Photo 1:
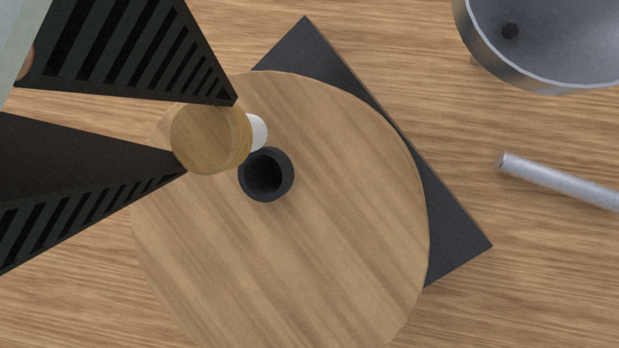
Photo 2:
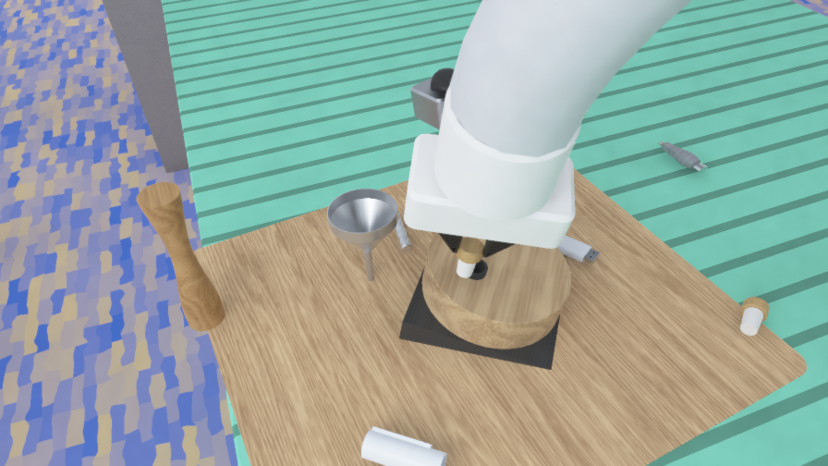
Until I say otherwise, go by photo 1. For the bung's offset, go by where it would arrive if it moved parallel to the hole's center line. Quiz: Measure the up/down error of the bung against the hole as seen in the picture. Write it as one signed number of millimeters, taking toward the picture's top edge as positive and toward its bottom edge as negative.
+15 mm
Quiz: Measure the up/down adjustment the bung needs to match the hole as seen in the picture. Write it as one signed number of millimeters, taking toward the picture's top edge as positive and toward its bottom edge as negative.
-15 mm
